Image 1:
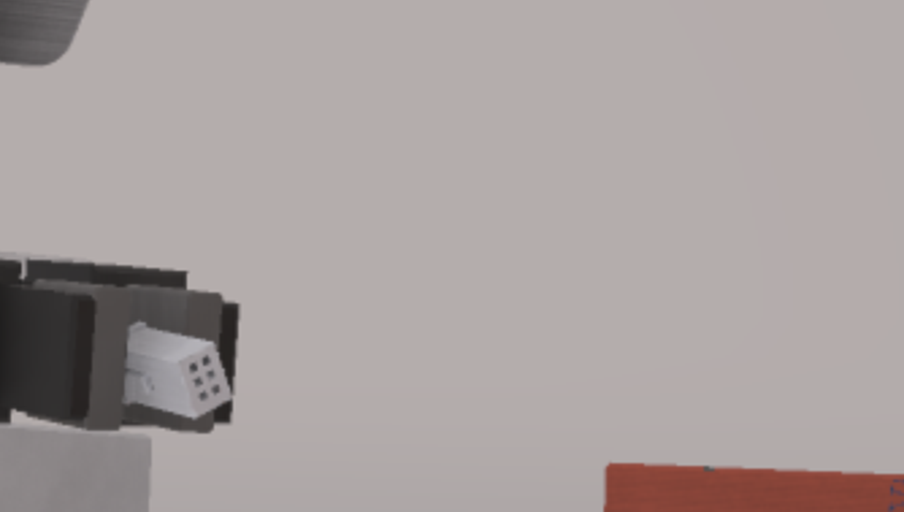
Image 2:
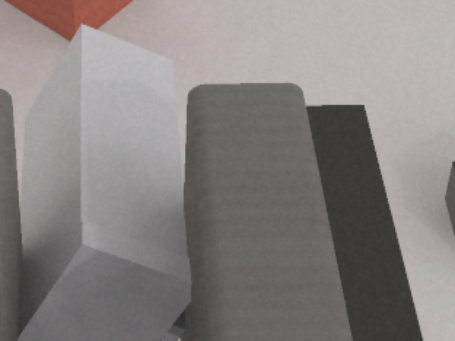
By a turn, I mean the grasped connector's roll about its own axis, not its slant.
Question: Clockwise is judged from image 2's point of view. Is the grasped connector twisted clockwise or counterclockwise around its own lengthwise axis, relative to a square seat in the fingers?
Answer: Clockwise
